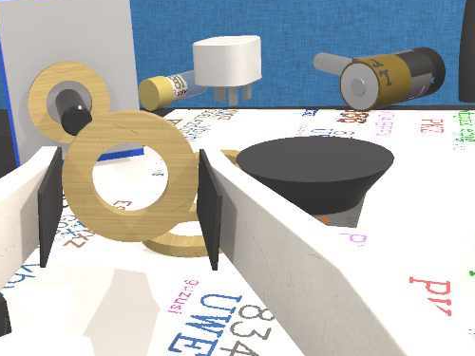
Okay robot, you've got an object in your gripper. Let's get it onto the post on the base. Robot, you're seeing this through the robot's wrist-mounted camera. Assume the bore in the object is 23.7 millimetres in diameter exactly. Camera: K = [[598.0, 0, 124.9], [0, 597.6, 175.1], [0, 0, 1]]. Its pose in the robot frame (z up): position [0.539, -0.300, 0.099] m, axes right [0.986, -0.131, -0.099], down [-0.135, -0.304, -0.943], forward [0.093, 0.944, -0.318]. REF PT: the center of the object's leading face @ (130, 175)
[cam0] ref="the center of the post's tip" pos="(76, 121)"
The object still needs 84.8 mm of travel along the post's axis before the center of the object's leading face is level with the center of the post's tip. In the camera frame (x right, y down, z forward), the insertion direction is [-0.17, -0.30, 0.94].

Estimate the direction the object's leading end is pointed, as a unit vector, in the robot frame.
[0.14, 0.99, -0.01]
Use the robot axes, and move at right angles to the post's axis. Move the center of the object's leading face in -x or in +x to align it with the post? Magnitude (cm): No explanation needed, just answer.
-x, 0.92 cm
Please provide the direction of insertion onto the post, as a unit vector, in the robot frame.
[-0.04, 1.00, 0.00]
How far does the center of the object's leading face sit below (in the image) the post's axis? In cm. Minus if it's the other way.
-0.10
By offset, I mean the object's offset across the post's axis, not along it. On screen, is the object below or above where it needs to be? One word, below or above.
above
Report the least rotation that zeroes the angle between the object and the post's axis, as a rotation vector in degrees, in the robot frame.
[0, 0, 10]
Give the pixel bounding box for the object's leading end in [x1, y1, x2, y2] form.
[63, 109, 197, 236]
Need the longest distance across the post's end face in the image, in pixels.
26 px
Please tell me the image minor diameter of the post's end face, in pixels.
25 px
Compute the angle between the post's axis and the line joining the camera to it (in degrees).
13°
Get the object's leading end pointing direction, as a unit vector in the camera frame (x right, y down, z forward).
[0.01, -0.31, 0.95]
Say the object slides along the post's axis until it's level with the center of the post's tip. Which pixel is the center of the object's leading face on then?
(97, 118)
